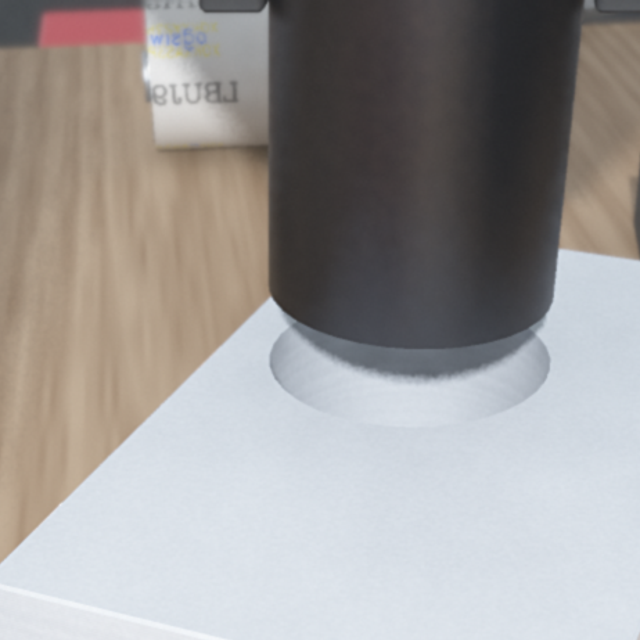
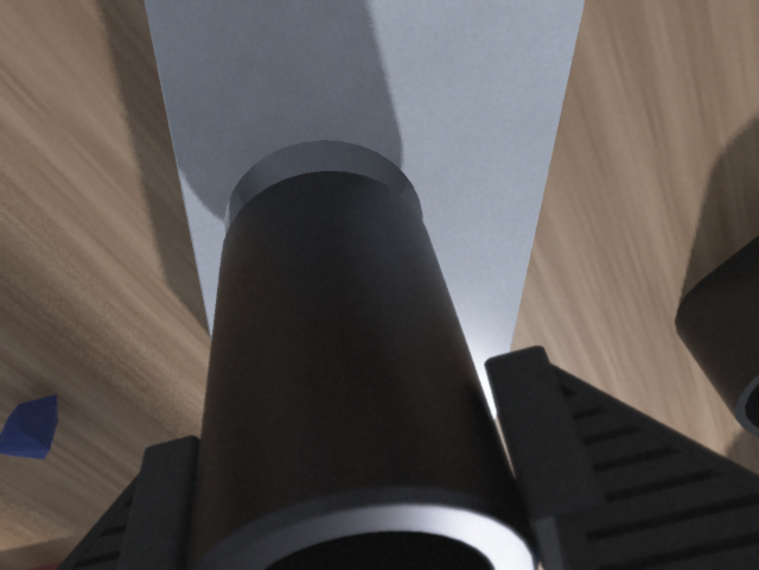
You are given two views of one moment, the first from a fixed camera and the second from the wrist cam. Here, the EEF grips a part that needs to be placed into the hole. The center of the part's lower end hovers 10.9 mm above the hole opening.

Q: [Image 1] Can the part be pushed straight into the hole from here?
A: Yes. It's lined up and straight, so slide it straight in.
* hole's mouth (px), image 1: (409, 356)
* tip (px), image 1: (410, 285)
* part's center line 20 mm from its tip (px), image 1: (418, 141)
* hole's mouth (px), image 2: (325, 231)
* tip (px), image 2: (328, 265)
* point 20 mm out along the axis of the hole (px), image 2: (330, 295)
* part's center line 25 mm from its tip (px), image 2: (339, 359)
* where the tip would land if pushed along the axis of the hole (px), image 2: (326, 231)
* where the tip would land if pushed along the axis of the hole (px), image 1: (409, 357)
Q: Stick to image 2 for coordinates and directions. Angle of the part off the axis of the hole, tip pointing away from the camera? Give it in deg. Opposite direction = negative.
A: 1.2
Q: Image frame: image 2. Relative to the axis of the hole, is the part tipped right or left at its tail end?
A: right
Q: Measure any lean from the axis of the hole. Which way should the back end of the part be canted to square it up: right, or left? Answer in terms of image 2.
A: It should be canted left.
